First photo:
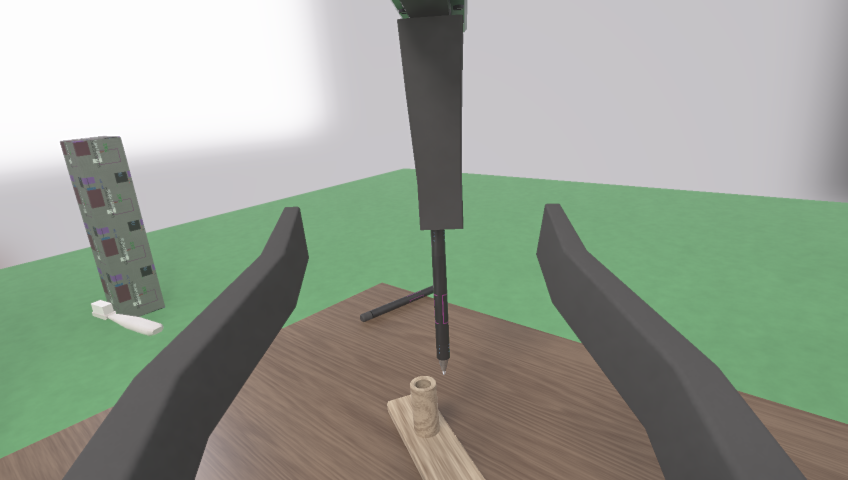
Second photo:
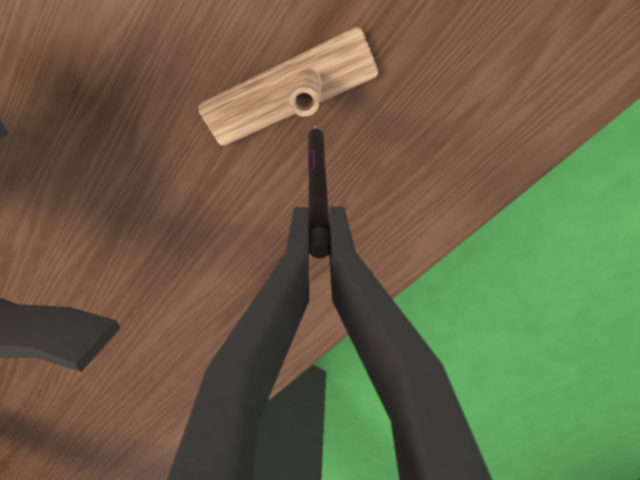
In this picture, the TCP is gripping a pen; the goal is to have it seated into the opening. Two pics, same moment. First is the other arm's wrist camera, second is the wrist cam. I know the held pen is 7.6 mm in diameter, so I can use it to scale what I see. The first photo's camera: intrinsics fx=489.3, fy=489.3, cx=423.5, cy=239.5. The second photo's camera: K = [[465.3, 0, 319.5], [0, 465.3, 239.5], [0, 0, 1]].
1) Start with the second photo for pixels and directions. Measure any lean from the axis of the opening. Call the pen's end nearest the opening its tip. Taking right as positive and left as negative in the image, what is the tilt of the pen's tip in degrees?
-4°

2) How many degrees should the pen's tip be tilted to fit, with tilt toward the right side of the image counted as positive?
4°

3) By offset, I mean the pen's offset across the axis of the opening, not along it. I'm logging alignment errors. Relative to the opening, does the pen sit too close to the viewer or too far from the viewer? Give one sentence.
It sits too far from the viewer.

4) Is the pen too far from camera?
Yes

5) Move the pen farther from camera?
No

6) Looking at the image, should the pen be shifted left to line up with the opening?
Yes

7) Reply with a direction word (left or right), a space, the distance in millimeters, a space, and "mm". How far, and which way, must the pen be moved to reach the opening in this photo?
left 7.5 mm

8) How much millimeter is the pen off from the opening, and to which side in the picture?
7.5 mm to the right
